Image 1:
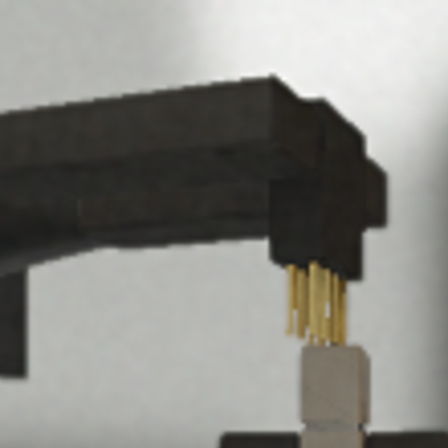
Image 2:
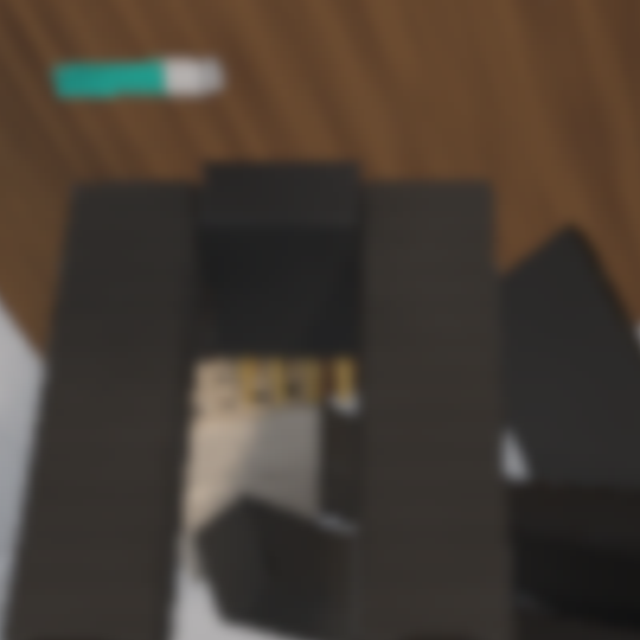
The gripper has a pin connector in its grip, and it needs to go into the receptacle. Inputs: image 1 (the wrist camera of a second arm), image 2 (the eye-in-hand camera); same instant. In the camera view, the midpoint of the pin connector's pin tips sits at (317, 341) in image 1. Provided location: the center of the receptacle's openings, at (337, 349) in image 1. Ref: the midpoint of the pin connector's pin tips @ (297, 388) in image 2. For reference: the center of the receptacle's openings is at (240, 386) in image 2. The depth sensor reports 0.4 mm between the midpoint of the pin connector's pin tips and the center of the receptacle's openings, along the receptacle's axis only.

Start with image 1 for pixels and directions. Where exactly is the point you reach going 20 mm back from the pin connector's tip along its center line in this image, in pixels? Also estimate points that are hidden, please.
(320, 151)
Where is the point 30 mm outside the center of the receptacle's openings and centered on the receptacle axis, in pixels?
(340, 67)
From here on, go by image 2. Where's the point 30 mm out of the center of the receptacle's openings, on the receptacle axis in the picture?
(231, 114)
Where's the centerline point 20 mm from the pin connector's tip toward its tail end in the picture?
(282, 221)
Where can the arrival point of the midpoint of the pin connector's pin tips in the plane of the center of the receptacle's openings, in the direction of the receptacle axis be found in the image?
(297, 391)
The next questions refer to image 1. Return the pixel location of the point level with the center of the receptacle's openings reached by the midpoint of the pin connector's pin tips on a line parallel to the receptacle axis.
(317, 345)
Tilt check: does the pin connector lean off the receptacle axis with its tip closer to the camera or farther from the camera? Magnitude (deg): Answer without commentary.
Closer, 3.7 deg
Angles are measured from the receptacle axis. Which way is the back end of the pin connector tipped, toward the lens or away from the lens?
Away from the lens
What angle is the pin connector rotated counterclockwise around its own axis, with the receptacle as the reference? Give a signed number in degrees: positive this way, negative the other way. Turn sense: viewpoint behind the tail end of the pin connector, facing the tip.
-17.9
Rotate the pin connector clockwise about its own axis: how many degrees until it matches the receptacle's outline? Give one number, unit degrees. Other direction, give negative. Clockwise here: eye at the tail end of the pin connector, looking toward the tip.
-17.9
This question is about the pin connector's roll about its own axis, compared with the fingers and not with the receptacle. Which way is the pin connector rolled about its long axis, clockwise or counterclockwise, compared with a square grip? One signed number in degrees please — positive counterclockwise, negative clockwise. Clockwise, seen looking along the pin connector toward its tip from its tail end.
0.0
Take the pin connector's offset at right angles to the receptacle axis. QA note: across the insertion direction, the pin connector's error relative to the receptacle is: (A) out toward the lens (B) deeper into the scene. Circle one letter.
A
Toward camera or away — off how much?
4 mm toward the camera.
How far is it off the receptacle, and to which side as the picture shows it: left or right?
2 mm to the left
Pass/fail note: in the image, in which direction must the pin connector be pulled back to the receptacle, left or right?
Right
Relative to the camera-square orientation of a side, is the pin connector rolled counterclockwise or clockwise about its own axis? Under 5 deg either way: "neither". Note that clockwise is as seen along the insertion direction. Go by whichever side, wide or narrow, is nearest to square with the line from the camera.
Clockwise
